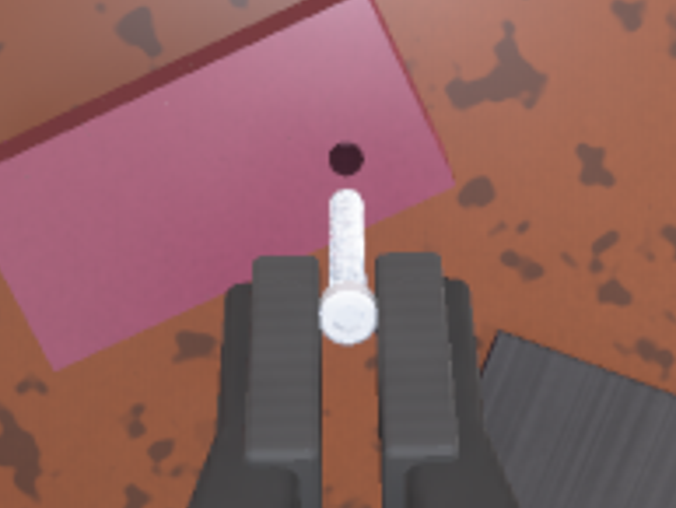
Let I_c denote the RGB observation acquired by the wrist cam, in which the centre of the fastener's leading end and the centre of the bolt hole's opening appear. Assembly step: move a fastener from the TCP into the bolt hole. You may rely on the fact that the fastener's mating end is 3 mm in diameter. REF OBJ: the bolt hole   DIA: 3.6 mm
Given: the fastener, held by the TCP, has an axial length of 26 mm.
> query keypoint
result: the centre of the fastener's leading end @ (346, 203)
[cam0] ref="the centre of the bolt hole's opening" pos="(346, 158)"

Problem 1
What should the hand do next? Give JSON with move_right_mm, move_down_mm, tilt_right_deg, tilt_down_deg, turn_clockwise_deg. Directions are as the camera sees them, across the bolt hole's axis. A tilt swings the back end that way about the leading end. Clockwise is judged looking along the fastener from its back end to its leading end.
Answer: {"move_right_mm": 0.1, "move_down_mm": -1.0, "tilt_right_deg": 0, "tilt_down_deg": -8, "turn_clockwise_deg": 0}
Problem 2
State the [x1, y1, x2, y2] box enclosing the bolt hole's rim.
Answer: [328, 141, 363, 176]
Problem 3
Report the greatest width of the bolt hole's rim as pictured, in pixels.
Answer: 35
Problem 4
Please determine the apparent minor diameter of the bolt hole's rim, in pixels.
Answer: 34
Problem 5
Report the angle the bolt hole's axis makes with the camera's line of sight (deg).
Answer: 11
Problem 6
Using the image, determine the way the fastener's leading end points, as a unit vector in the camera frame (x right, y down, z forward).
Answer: [-0.04, -0.32, 0.95]
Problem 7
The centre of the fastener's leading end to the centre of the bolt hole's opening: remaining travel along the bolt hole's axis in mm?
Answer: Hard to tell when looking along the axis: about 8 to 26 mm. A side view would help.
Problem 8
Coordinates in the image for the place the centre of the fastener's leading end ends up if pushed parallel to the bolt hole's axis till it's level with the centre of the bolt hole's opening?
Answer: (345, 168)
